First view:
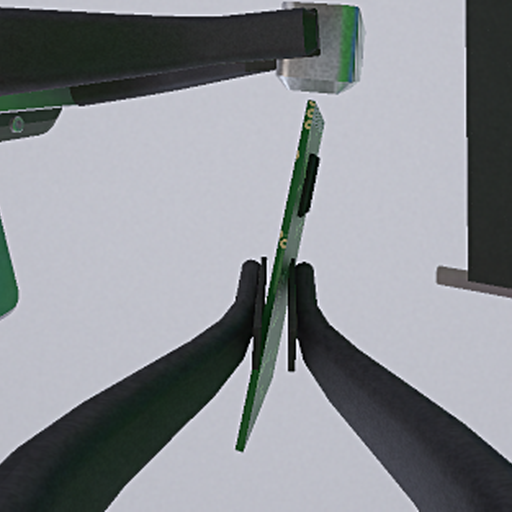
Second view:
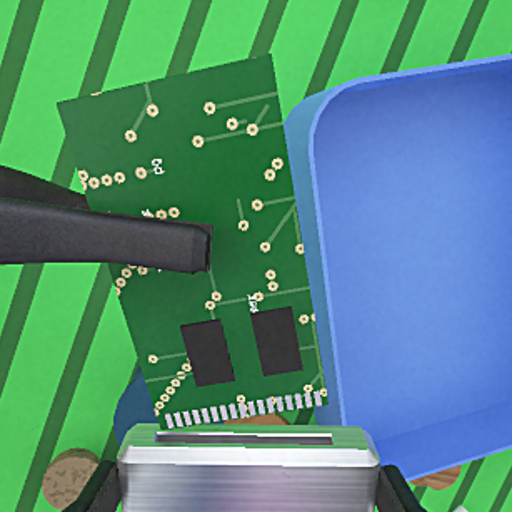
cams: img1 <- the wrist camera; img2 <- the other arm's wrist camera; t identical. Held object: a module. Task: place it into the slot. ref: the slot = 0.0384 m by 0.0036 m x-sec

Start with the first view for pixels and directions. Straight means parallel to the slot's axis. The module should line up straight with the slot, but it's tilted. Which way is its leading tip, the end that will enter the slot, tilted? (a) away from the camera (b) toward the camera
a
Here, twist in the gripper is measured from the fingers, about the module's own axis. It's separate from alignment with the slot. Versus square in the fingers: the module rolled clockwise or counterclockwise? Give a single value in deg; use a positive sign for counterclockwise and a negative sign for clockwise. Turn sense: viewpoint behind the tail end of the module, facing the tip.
+7.6
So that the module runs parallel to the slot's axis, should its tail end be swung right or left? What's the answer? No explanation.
right
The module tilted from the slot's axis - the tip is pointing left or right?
right
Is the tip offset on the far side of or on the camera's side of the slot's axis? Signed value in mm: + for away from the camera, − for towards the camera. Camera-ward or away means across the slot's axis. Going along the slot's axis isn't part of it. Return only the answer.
0
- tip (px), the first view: (317, 112)
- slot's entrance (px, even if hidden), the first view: (320, 88)
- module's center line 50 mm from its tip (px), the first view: (273, 329)
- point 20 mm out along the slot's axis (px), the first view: (312, 173)
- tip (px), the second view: (243, 416)
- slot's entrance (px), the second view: (243, 438)
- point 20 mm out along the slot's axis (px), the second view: (244, 353)
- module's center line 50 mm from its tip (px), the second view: (187, 184)
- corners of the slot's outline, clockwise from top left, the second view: (157, 432), (331, 435), (333, 444), (154, 441)
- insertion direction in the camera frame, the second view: [0.00, 0.95, 0.33]
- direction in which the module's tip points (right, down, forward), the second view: [0.20, 0.90, 0.40]
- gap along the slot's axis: 5 mm
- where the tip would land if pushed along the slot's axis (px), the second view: (243, 438)
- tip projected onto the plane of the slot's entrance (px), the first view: (319, 88)
